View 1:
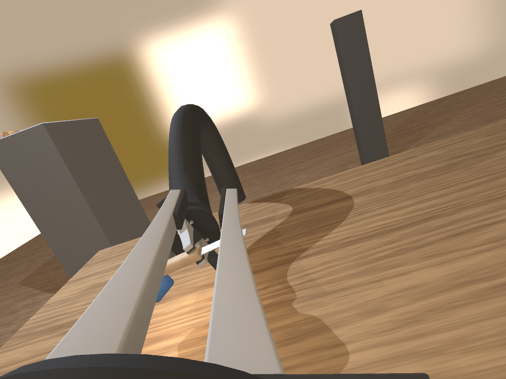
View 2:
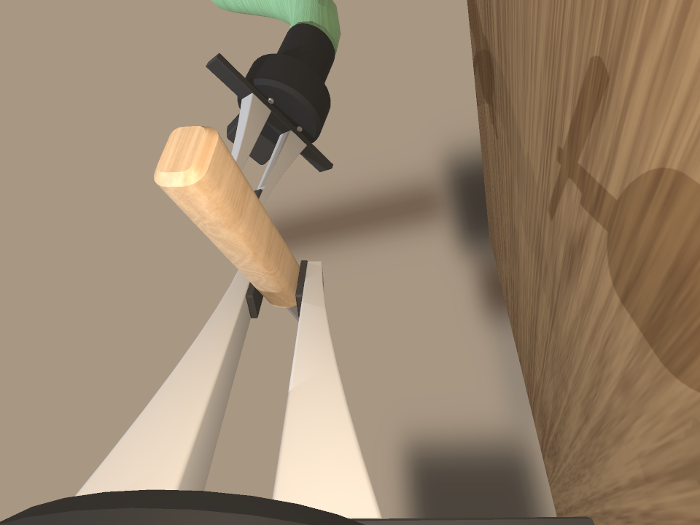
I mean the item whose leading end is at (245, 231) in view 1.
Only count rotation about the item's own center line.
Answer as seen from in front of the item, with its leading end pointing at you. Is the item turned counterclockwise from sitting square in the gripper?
Yes
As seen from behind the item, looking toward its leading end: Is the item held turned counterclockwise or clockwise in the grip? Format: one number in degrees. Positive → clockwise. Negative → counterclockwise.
6.8
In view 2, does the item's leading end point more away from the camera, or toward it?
Away
